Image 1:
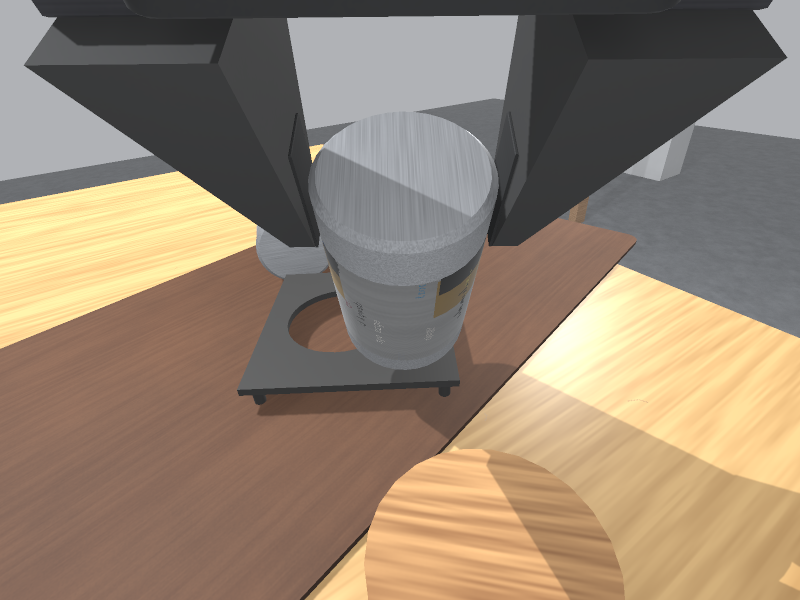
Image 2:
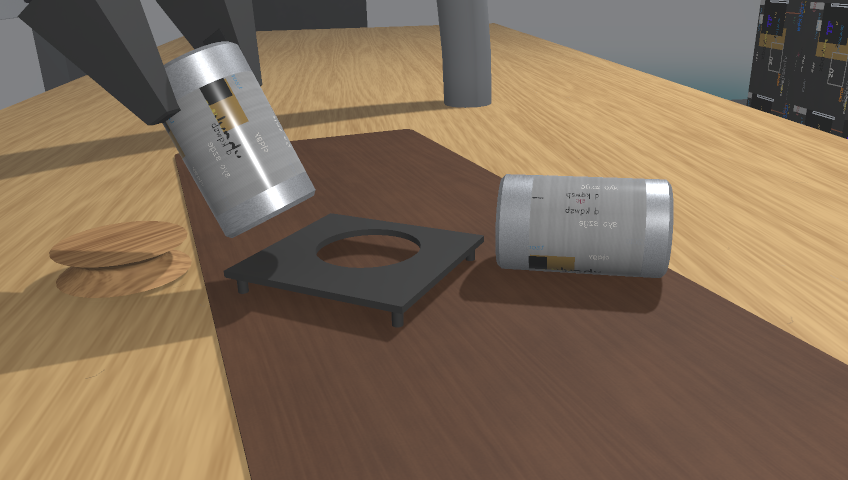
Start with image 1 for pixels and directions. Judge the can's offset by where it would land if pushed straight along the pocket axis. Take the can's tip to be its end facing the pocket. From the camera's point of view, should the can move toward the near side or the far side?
Toward the far side.

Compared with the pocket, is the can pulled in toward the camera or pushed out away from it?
Pulled in

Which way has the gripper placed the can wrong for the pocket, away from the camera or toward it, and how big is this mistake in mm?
Toward the camera, 35 mm.

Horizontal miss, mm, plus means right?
27 mm

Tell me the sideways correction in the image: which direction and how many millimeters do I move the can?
Left, 27 mm

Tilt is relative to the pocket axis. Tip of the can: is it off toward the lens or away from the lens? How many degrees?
Away from the lens, 28°
